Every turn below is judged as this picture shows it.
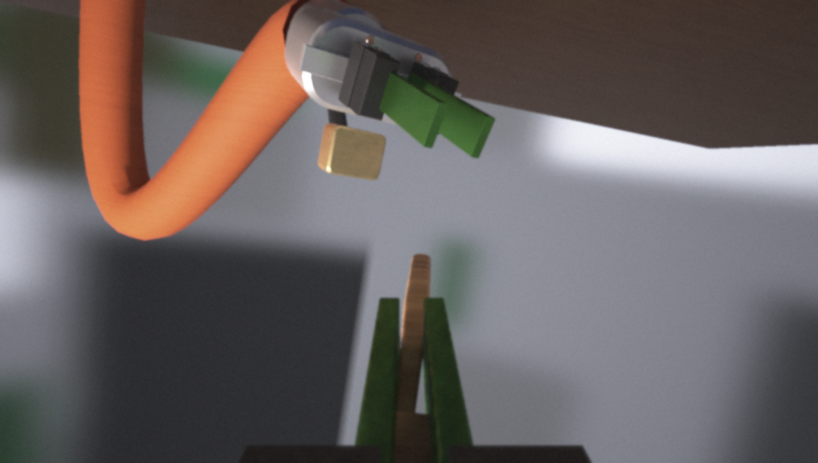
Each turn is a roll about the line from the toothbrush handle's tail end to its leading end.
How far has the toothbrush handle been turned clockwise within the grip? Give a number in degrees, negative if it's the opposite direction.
+5
